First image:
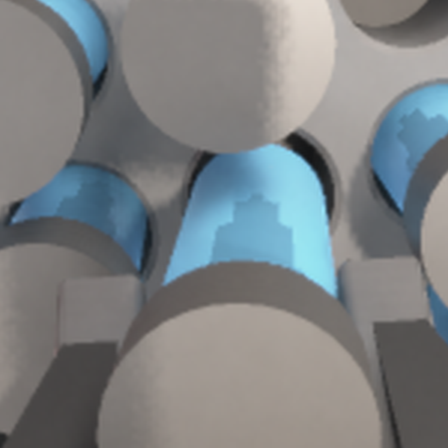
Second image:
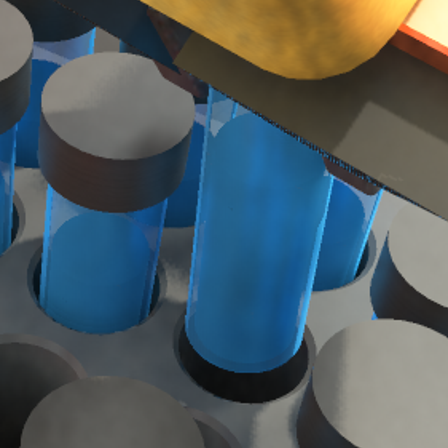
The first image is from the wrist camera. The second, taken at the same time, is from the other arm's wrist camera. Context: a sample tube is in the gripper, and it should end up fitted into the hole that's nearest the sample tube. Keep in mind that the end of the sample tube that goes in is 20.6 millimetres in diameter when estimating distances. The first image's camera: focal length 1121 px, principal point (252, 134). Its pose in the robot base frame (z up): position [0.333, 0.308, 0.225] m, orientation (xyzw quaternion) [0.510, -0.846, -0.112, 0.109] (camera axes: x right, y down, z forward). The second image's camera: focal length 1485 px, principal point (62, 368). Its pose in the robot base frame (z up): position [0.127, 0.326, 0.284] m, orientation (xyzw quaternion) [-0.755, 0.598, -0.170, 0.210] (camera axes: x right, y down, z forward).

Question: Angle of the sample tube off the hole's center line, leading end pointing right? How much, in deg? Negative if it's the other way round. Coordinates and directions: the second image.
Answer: 4

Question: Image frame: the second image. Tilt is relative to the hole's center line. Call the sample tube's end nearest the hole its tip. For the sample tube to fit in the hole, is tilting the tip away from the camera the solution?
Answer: Yes

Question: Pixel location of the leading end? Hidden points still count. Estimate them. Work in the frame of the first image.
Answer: (257, 206)

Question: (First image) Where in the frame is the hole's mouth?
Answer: (261, 199)

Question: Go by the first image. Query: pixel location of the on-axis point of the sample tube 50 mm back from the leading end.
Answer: (248, 325)

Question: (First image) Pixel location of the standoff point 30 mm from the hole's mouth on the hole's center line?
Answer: (274, 257)

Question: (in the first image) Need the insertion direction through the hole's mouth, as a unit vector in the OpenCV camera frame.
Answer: [-0.05, -0.19, 0.98]

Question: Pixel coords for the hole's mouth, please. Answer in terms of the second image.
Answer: (244, 346)

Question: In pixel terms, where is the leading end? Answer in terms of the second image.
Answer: (243, 331)

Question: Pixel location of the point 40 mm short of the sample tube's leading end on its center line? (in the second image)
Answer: (268, 161)

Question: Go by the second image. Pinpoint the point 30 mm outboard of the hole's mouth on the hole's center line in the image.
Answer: (274, 231)

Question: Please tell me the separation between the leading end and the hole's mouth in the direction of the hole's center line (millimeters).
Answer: 3.6 mm

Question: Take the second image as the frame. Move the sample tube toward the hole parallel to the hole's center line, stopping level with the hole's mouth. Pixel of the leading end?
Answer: (240, 344)

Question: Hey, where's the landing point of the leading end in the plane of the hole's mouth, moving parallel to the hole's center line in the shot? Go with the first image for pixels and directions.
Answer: (256, 200)
